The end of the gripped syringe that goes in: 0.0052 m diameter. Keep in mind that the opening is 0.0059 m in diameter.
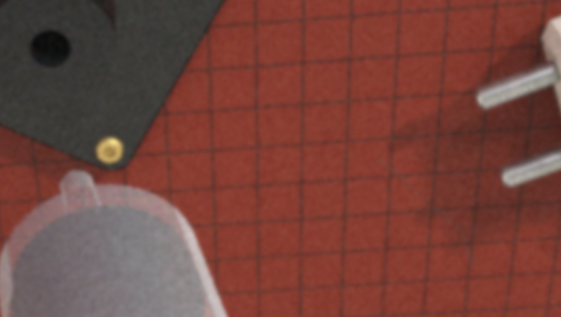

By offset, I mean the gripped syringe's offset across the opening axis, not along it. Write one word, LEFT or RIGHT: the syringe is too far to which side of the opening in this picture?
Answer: RIGHT
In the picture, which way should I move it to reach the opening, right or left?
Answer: left
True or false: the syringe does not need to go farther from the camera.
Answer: True
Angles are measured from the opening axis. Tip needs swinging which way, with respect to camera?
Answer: Toward the camera.
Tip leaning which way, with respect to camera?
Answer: Away from the camera.
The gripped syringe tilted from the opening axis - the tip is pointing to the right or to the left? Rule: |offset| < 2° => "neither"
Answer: Left
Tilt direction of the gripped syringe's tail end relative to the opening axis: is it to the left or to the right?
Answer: Right
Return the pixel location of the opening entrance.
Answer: [50, 48]
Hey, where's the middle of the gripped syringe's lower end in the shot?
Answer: [76, 184]
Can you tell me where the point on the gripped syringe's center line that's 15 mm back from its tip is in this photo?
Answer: [92, 247]
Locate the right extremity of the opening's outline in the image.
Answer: [71, 50]
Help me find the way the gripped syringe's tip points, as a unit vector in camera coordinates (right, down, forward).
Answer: [-0.14, -0.53, 0.84]
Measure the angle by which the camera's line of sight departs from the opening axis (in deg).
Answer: 25
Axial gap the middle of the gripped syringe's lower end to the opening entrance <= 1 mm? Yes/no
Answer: No
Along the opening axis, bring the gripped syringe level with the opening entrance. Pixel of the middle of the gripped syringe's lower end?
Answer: [79, 91]
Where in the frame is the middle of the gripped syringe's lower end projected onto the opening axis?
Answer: [43, 137]
